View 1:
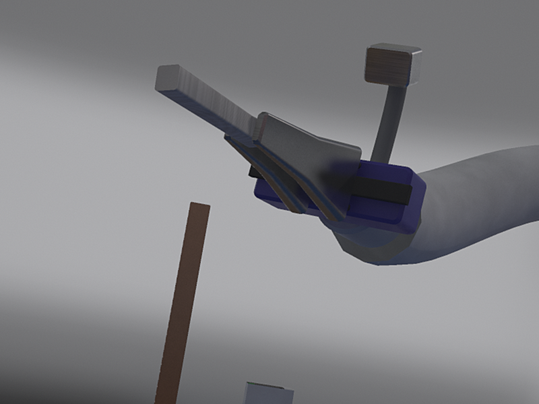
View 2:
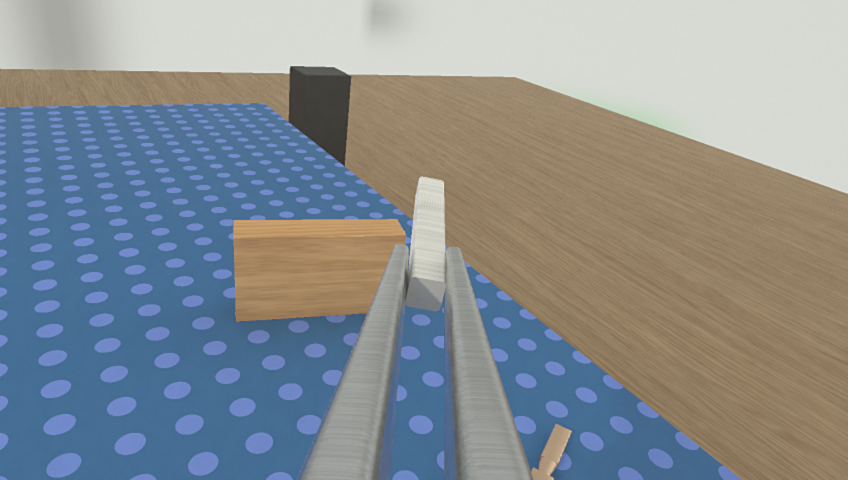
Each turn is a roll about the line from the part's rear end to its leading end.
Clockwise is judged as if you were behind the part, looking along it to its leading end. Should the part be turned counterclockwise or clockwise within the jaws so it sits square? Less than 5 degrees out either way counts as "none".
counterclockwise

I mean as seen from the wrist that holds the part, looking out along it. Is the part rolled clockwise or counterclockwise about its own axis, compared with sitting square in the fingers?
clockwise

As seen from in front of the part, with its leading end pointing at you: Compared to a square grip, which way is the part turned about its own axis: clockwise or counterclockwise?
counterclockwise

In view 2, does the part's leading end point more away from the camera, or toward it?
away

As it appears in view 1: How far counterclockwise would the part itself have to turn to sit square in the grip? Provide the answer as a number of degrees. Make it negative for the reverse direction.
-9
